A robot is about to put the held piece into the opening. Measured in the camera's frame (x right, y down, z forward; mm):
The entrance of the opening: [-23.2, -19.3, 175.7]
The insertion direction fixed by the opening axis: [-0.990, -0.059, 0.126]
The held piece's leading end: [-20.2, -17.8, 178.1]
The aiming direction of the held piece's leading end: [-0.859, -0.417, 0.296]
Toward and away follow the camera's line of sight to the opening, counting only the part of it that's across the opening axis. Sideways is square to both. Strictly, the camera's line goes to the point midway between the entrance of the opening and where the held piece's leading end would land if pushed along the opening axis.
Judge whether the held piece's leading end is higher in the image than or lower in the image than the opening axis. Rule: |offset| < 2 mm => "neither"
neither
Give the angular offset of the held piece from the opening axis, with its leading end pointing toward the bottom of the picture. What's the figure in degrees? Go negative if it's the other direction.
-20
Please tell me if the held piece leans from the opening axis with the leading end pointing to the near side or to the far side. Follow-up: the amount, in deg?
13° to the far side
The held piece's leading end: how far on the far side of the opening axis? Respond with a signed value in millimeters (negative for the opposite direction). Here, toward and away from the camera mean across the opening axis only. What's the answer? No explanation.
2.6
